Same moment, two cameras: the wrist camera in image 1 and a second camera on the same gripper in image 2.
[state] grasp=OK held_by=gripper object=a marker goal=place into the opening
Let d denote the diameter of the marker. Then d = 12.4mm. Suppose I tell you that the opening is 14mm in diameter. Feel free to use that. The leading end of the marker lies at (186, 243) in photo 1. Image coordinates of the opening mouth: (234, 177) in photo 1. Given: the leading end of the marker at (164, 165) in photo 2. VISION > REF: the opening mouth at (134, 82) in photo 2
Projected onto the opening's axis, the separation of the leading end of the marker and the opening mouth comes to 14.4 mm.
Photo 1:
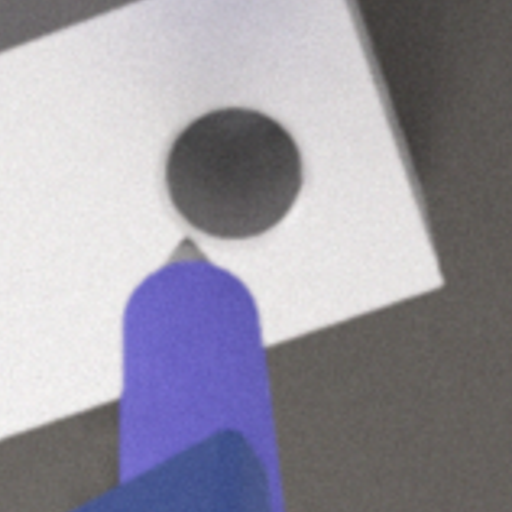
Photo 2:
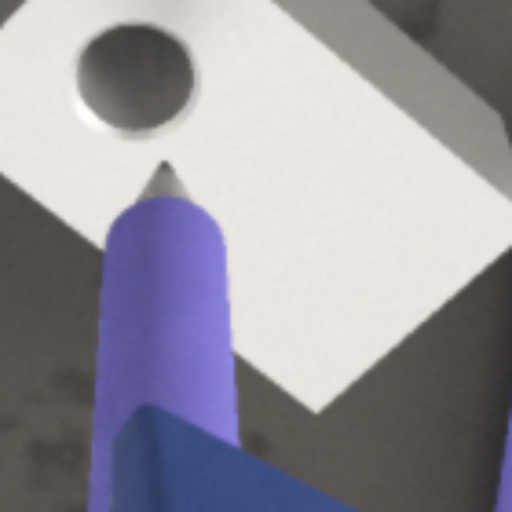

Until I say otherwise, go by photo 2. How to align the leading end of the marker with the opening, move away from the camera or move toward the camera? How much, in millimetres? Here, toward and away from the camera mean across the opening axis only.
3.2 mm toward
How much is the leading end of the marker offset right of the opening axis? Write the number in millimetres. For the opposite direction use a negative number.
3.8
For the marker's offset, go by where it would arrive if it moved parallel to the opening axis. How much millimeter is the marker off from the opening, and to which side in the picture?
3.8 mm to the right
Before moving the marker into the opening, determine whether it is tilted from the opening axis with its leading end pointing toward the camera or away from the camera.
Away
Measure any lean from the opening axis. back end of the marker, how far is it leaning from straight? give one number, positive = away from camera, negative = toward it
-3°
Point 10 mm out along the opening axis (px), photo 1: (234, 210)
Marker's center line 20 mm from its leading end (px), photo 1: (191, 327)
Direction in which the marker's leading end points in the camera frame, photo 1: [0.00, -0.50, 0.86]
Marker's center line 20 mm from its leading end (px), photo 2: (164, 251)
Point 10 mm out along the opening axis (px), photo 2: (132, 120)
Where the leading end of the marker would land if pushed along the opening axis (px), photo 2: (166, 107)
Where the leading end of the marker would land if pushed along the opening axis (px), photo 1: (188, 194)
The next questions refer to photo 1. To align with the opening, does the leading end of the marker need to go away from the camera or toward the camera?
Toward
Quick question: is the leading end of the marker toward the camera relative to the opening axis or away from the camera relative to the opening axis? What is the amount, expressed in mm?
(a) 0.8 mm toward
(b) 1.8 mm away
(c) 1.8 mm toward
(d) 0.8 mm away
b
